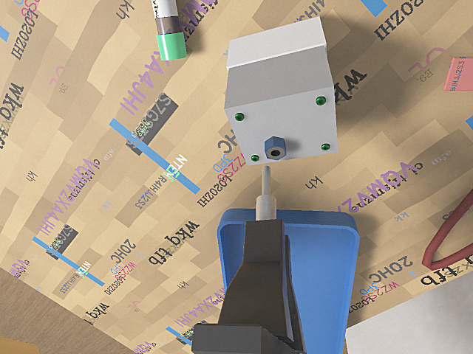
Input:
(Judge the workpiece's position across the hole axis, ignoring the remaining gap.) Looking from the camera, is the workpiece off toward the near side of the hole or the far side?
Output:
Far side
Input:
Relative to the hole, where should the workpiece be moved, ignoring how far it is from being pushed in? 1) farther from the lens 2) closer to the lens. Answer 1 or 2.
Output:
2
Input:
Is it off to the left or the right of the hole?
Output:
left
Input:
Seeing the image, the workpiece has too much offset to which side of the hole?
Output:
The left
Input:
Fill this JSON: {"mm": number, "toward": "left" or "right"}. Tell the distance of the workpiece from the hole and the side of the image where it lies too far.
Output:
{"mm": 4.5, "toward": "left"}
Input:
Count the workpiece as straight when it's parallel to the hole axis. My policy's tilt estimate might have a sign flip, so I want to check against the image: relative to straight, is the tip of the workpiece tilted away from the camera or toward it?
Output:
The tip is tilted toward the camera.
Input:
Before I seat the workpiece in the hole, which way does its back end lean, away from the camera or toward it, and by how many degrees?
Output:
Away from the camera, by 5 degrees.
